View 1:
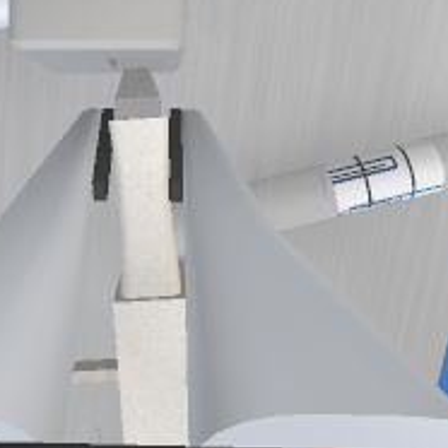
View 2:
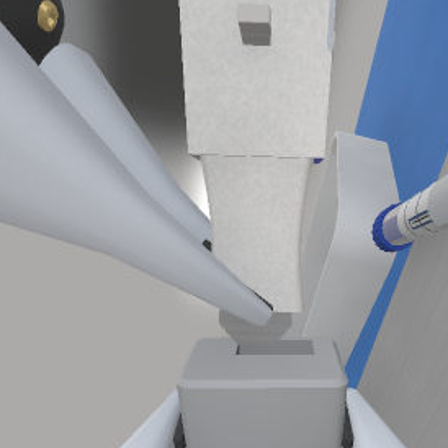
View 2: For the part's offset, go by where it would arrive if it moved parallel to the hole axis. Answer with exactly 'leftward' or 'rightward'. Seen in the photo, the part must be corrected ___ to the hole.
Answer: rightward
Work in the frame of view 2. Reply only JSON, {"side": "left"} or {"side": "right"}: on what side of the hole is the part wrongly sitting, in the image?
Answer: {"side": "left"}
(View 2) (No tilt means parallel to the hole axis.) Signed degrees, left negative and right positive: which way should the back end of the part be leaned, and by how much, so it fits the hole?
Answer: -2°
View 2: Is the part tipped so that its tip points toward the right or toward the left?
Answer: Its tip points toward the left.
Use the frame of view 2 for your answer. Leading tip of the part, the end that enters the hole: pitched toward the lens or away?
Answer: Toward the lens
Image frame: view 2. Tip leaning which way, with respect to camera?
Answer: Toward the camera.
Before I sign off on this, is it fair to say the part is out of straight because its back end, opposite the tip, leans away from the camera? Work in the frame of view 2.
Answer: Yes
